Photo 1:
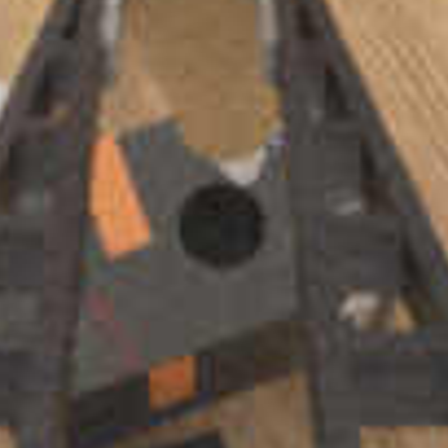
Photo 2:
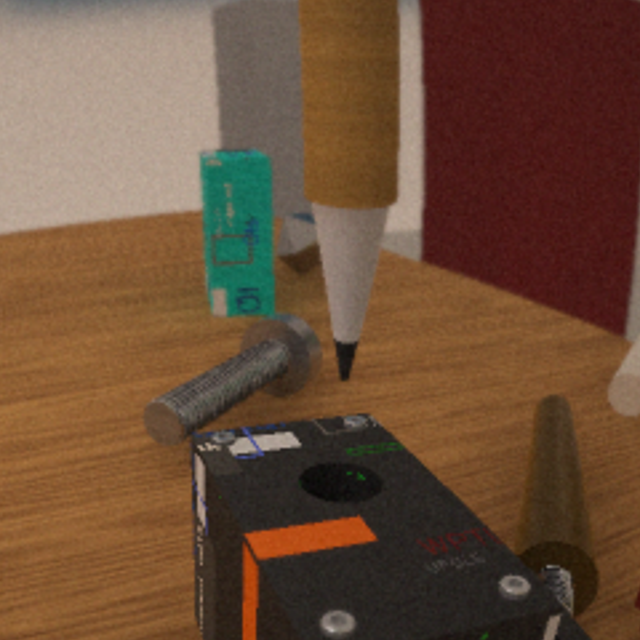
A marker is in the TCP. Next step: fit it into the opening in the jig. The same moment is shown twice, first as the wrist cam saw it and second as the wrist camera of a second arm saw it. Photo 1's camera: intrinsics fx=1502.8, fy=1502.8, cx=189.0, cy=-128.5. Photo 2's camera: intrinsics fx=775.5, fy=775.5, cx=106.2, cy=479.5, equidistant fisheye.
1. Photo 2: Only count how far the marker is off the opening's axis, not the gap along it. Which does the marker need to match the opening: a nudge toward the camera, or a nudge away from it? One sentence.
It needs a nudge toward the camera.
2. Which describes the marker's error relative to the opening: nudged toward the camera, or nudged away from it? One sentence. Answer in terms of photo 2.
It's nudged away from the camera.
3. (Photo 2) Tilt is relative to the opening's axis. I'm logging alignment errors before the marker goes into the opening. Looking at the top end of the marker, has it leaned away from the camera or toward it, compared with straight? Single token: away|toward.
toward
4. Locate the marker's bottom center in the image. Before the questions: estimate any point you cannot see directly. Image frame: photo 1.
x=249, y=188
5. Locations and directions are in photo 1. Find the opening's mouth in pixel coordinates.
x=221, y=224
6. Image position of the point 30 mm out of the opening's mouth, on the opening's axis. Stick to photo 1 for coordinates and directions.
x=225, y=161
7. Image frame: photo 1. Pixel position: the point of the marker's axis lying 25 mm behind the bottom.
x=233, y=130
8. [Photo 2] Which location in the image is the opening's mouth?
x=341, y=481
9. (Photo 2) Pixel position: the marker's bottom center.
x=344, y=379
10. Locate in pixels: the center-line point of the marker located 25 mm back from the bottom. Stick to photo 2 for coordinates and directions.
x=350, y=239
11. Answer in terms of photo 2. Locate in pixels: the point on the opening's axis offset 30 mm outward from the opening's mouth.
x=349, y=316
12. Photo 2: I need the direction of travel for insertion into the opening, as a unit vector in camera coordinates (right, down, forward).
[0.08, 0.88, 0.46]
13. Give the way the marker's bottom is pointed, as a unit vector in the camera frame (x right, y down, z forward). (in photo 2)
[0.10, 0.82, 0.57]
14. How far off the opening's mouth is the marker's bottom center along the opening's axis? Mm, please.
17.5 mm
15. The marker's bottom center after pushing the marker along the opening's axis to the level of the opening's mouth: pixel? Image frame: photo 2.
x=339, y=471
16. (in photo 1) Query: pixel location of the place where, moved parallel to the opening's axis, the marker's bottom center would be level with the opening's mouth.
x=245, y=223
